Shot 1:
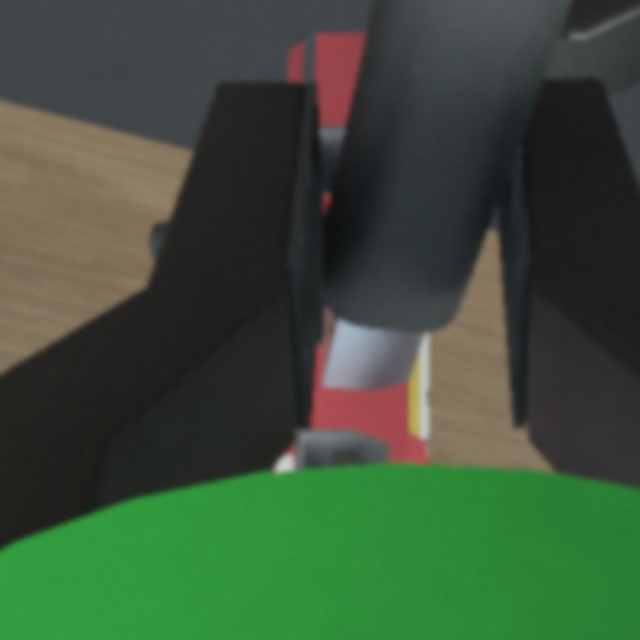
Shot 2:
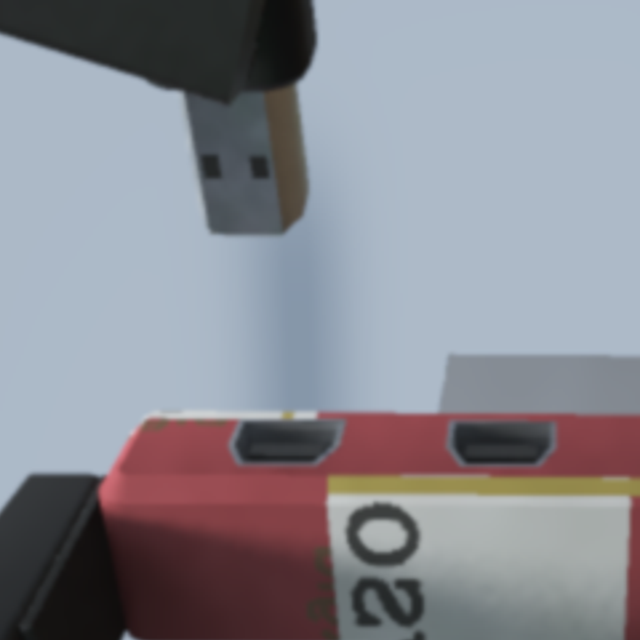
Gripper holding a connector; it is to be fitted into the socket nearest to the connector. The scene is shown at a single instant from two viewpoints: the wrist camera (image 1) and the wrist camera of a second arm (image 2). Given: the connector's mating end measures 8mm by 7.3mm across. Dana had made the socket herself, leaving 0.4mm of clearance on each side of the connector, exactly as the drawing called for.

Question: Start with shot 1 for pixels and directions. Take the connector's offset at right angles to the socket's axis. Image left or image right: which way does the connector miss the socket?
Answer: Image right

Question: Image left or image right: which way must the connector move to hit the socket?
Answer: Image left

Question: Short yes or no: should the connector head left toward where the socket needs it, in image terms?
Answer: Yes

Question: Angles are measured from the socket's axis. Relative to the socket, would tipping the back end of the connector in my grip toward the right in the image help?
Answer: No
